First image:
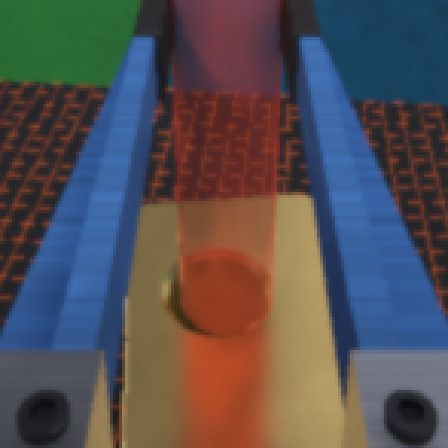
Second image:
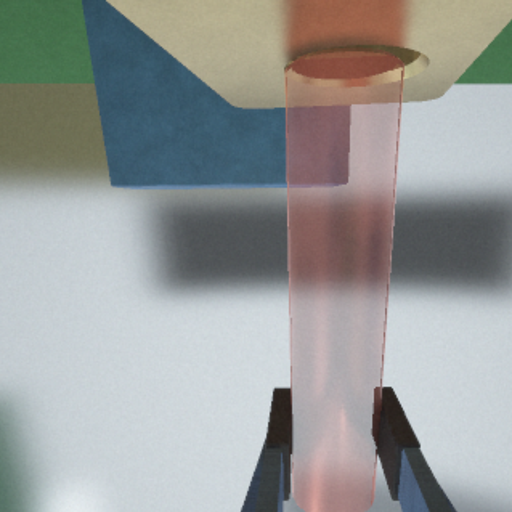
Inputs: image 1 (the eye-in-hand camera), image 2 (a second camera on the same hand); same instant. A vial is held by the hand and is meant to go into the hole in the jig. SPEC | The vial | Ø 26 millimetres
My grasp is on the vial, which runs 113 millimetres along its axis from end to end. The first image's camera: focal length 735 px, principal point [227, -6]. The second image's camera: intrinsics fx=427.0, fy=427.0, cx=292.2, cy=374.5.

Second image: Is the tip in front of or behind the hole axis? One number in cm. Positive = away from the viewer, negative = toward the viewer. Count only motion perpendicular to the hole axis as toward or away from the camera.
-0.4
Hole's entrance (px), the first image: [217, 289]
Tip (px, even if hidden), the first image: [227, 299]
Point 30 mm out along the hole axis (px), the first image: [216, 208]
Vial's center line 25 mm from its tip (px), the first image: [227, 232]
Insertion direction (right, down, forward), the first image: [0.00, 0.91, 0.43]
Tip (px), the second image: [344, 65]
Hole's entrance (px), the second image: [355, 69]
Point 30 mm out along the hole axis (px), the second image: [350, 211]
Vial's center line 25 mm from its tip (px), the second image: [340, 190]
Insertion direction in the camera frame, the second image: [-0.01, -0.93, -0.37]
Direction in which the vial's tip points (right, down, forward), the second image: [-0.01, -0.93, -0.37]
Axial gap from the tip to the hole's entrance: 0.0 cm
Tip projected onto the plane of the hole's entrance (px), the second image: [344, 64]
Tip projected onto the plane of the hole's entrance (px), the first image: [227, 300]
